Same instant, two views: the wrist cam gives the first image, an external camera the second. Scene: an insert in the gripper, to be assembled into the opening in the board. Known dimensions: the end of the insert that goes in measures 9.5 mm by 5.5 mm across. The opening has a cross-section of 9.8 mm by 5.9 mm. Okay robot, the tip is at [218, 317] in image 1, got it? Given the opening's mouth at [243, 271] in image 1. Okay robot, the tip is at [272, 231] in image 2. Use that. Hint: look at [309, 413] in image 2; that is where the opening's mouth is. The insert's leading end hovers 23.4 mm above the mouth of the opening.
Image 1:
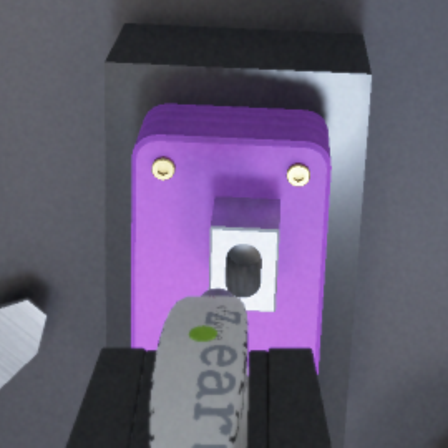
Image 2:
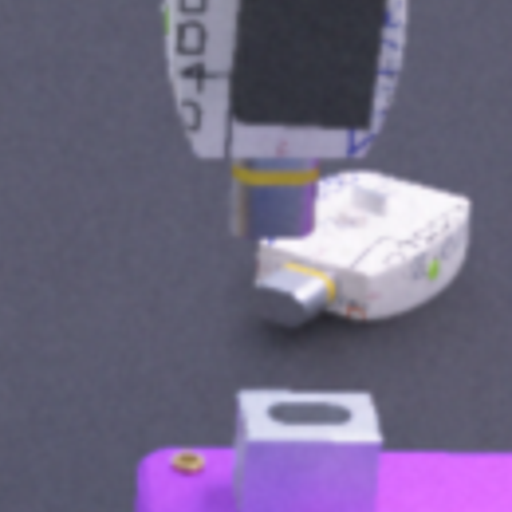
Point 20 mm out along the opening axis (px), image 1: [237, 341]
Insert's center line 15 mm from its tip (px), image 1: [210, 379]
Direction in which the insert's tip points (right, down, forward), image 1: [0.02, -0.29, 0.96]
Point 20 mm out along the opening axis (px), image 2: [322, 250]
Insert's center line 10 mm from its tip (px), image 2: [277, 146]
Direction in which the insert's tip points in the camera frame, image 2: [-0.05, 0.93, 0.36]
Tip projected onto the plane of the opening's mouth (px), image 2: [258, 423]
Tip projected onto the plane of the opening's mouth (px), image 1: [227, 237]

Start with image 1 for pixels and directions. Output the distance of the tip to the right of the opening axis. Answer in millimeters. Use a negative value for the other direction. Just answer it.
-3

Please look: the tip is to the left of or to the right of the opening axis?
Left

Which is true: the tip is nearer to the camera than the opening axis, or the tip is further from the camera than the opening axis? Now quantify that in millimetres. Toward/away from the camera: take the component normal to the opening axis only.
Nearer, 6 mm

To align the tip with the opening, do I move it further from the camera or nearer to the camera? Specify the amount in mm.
Further, 6 mm

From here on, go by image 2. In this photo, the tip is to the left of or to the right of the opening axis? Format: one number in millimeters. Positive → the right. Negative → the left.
-6

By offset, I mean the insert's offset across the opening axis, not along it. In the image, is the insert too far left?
Yes
